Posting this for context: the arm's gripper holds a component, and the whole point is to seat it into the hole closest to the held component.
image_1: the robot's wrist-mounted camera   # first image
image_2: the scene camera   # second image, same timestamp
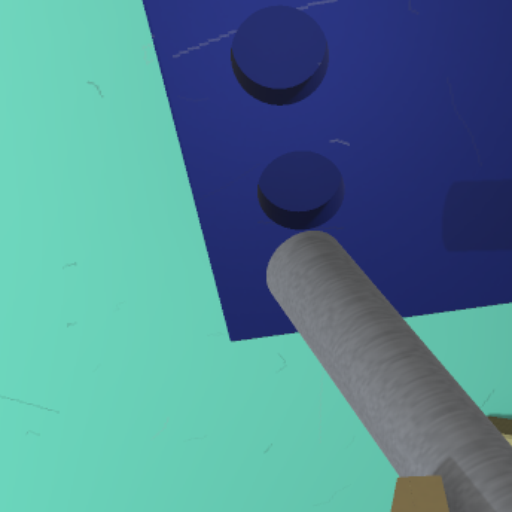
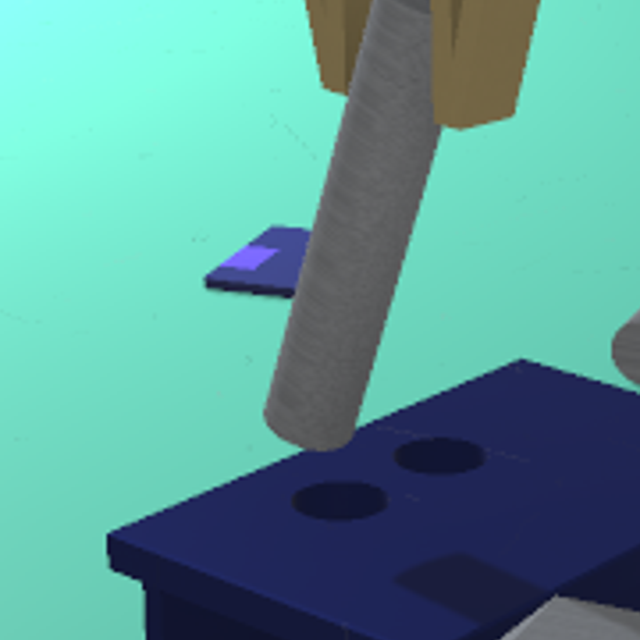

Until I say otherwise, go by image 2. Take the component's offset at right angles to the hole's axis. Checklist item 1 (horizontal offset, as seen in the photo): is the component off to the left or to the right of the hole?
Left

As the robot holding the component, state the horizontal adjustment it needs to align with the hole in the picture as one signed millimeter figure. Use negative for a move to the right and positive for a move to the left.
-3.6 mm

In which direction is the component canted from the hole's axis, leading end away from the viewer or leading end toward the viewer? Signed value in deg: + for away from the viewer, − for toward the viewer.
+16

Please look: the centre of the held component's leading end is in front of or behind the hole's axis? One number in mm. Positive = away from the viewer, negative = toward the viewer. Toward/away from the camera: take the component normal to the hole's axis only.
-2.8

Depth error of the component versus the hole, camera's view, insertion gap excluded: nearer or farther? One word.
nearer

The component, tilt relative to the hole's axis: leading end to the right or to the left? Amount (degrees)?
13° left

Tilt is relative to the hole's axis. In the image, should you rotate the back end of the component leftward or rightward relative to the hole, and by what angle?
Leftward, 13°
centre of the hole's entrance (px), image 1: [301, 191]
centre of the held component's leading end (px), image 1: [304, 268]
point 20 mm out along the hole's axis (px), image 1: [309, 278]
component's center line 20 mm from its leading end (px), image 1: [374, 358]
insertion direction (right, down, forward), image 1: [-0.06, -0.72, 0.70]
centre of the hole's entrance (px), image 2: [340, 500]
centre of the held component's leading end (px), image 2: [308, 421]
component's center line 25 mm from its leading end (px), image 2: [357, 246]
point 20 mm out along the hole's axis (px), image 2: [338, 342]
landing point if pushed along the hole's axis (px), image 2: [310, 510]
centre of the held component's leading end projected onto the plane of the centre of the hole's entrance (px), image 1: [300, 221]
